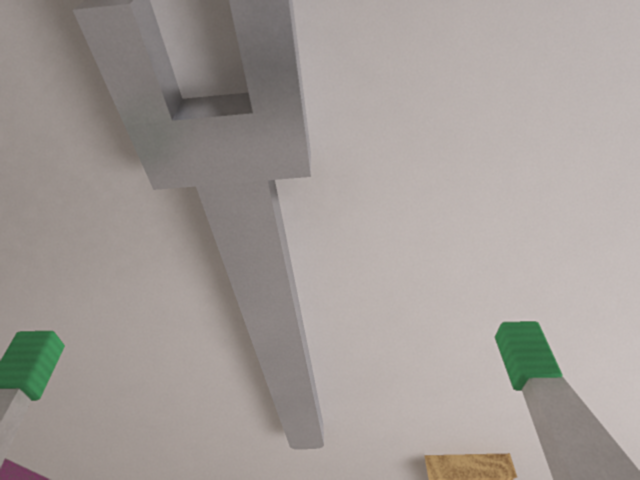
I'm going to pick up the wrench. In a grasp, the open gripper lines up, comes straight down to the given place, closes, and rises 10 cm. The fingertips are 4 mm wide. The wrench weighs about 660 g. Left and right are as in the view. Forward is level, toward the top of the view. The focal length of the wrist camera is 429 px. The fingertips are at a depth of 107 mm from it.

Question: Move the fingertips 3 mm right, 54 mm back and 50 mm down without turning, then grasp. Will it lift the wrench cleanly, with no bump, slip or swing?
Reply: Yes.
